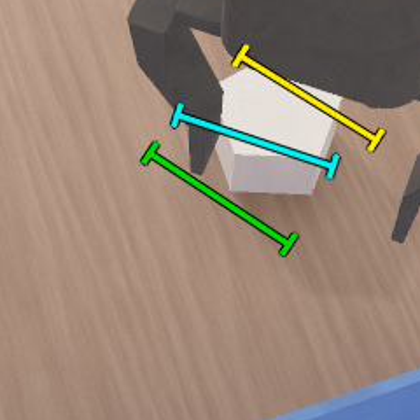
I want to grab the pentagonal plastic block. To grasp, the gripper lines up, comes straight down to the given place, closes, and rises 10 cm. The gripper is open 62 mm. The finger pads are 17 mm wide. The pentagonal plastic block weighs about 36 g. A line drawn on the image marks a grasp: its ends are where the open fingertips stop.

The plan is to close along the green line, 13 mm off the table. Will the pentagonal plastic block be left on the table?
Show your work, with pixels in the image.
Open fingertips: (150, 153) and (288, 244)
Way in: clear.
Between the pads: nothing. They close 3 mm to the side of it.
Answer: Yes
